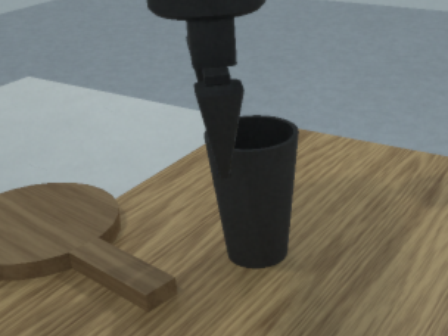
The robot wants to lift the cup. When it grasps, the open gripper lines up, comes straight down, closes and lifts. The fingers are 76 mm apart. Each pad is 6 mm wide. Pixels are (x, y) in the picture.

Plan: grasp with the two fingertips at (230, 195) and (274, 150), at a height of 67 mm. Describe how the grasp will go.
It's held firmly, and lifts cleanly.
